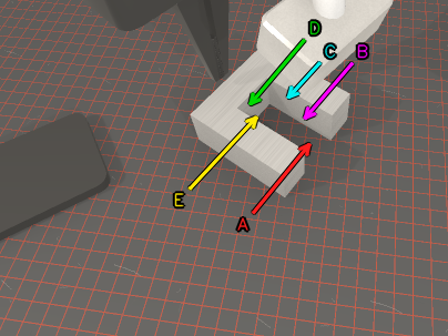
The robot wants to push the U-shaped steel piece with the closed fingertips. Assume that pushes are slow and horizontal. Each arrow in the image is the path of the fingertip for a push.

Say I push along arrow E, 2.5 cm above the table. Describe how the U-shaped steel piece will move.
It slides along with almost no turn.
